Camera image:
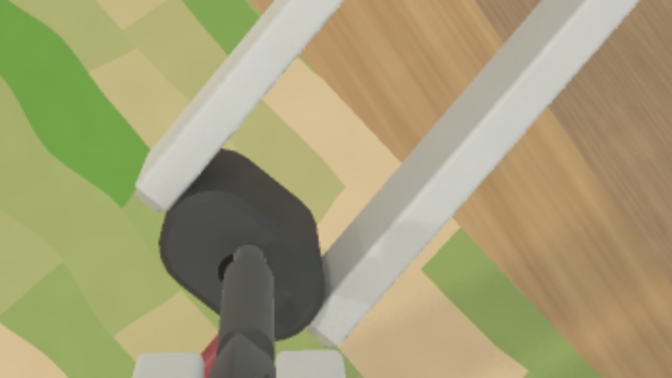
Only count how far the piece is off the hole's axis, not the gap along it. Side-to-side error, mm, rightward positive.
1.7 mm
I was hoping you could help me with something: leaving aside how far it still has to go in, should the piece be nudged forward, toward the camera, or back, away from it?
back
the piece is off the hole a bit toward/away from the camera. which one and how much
toward, 2.0 mm
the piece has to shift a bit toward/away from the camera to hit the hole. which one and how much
away, 2.0 mm
